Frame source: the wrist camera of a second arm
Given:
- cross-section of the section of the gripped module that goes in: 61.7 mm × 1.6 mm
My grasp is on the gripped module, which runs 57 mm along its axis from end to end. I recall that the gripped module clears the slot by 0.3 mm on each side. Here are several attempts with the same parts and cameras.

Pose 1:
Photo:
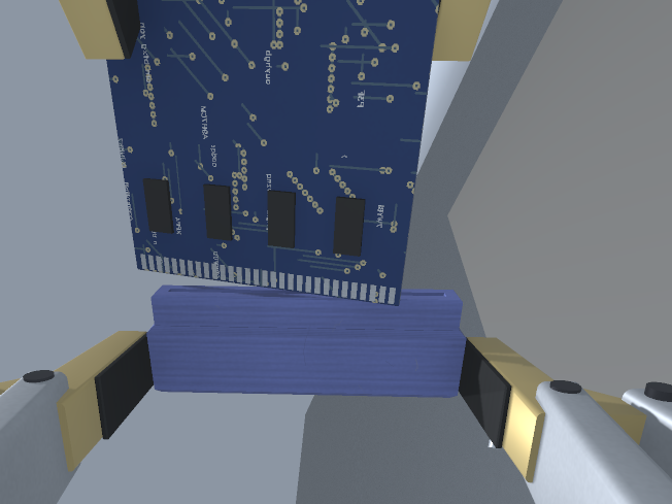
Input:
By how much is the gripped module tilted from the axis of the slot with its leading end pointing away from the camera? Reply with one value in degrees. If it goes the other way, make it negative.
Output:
+5

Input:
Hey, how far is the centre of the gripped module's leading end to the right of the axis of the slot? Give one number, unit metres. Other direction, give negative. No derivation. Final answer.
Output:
-0.0101

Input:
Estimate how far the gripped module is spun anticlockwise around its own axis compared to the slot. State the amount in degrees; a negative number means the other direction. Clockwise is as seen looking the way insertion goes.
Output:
-15
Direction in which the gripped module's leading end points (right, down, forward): [-0.03, 0.85, 0.52]

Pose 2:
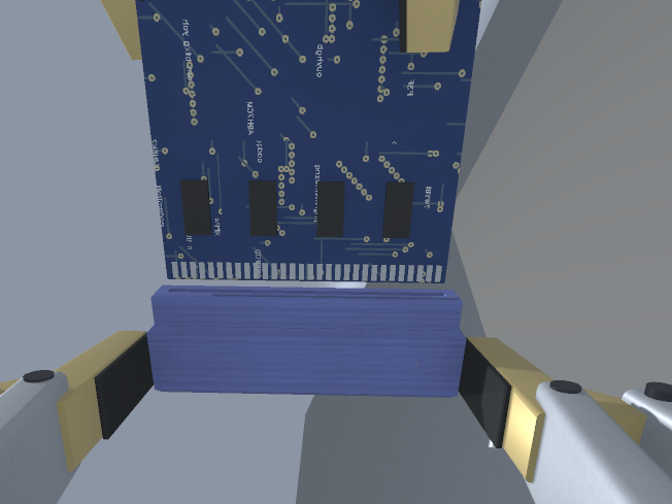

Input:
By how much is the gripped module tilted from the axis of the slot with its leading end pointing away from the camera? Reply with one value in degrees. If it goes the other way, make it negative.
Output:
0

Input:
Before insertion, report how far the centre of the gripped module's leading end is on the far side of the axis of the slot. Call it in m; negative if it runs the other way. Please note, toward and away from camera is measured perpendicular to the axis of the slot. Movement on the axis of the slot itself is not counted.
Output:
+0.0002

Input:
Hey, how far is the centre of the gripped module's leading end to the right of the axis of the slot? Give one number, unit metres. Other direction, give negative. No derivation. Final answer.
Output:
-0.0003

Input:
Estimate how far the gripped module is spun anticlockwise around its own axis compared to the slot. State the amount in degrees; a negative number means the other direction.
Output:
0
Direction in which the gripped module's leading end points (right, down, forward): [-0.01, 0.90, 0.44]
